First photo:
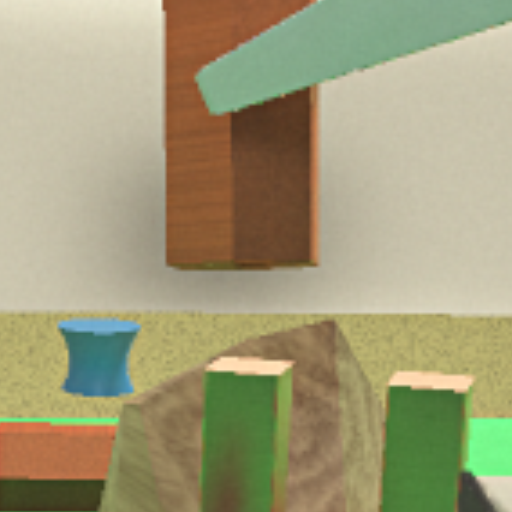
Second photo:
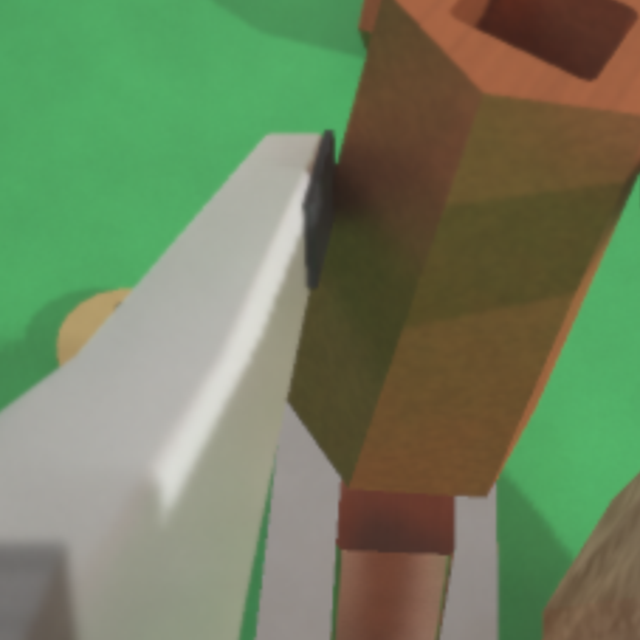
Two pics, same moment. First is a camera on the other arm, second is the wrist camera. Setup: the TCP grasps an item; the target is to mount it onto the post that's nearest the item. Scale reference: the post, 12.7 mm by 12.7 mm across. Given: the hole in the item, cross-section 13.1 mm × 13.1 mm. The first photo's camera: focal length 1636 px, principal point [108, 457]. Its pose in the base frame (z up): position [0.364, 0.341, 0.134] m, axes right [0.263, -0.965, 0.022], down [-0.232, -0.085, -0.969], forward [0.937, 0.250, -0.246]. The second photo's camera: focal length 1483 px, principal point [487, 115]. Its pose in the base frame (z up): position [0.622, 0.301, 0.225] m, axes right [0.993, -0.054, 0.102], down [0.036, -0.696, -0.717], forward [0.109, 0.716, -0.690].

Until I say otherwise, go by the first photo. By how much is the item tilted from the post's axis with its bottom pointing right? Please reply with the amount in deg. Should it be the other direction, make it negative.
3
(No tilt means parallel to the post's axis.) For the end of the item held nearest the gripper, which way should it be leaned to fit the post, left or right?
right
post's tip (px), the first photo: [249, 365]
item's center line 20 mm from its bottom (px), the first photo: [243, 144]
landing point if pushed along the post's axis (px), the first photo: [240, 365]
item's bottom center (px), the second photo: [408, 398]
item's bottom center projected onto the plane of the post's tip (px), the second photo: [398, 487]
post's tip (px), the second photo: [397, 500]
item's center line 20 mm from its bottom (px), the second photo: [457, 261]
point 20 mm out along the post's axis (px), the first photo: [254, 246]
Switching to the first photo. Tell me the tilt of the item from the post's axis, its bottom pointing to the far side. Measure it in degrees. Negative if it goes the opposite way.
-10
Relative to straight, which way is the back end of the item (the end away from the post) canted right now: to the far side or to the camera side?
Far side
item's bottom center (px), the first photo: [244, 266]
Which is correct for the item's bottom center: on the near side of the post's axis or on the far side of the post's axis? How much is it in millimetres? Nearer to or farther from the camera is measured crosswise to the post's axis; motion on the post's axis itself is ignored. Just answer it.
0 mm
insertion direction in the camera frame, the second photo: [-0.10, 0.72, 0.69]
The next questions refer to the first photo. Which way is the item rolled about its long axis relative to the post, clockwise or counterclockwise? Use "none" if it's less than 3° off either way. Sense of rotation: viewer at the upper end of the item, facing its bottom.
clockwise
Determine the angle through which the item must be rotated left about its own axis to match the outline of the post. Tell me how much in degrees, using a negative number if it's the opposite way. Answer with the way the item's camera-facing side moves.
-24
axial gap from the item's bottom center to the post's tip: 17 mm
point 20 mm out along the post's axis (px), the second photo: [409, 392]
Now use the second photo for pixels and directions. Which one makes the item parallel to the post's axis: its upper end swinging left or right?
left
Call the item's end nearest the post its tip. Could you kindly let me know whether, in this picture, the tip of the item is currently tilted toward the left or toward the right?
The tip is tilted toward the left.
